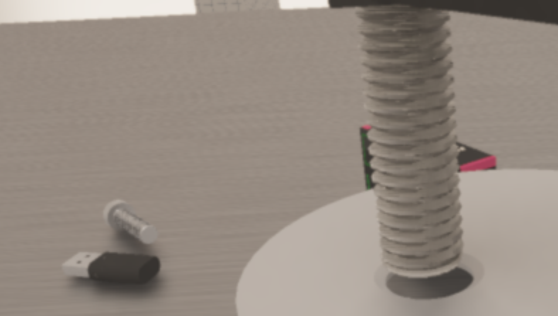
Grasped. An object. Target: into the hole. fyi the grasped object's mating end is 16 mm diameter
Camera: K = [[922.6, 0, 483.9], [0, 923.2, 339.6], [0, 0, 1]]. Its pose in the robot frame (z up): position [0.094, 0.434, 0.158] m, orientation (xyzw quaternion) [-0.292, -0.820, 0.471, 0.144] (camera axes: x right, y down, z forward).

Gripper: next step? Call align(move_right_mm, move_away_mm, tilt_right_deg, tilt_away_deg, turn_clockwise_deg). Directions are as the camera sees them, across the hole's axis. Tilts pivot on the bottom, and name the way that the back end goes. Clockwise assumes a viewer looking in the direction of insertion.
align(1.0, -0.4, 0, 0, 0)

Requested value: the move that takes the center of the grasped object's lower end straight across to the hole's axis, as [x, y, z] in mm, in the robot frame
[-0.7, 0.9, 0.0]

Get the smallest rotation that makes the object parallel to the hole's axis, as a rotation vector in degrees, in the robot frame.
[0, 0, 0]

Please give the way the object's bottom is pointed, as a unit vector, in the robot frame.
[0.00, 0.00, -1.00]
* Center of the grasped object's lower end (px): (422, 259)
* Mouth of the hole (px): (429, 273)
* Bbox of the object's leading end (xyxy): [384, 243, 461, 277]
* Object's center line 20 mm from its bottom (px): (414, 157)
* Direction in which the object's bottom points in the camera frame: [0.04, 0.86, 0.51]
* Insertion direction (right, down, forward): [0.04, 0.86, 0.51]
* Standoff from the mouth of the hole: 2.7 mm
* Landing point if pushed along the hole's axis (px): (423, 272)
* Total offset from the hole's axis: 1.1 mm
